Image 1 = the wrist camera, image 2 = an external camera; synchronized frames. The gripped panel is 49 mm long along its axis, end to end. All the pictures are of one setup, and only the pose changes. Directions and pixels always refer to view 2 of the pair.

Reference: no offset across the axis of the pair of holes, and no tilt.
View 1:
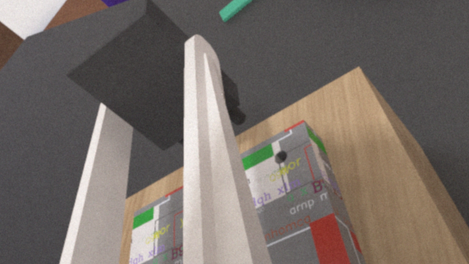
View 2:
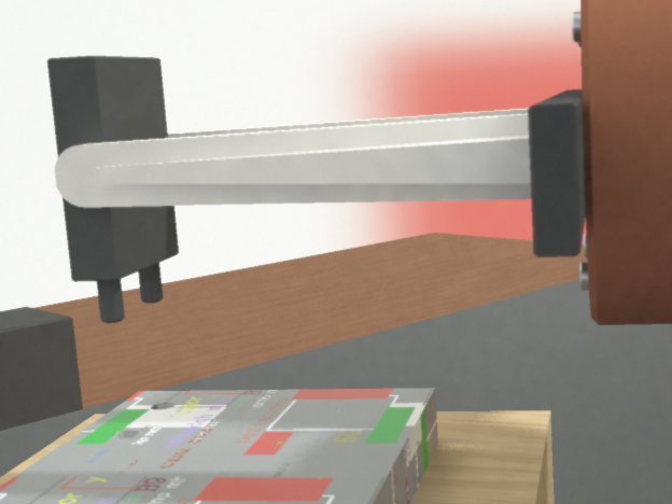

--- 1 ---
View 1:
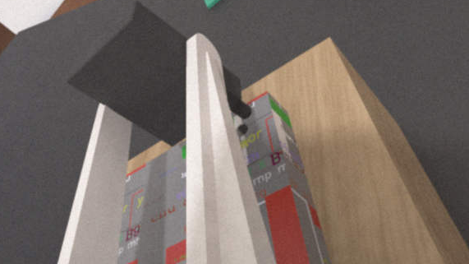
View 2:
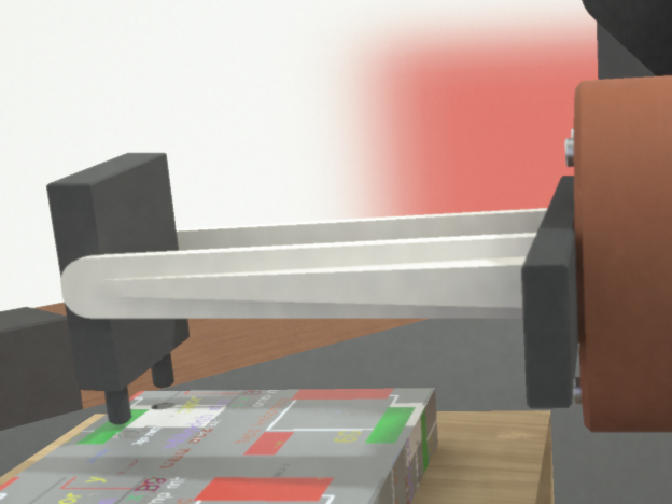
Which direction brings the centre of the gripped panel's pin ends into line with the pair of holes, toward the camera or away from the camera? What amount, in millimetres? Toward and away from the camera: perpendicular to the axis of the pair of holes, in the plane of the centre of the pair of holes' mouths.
Toward, 6 mm
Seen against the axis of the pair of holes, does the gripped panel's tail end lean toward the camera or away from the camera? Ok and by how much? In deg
Toward, 6.6°
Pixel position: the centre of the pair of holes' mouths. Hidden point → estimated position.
(144, 419)
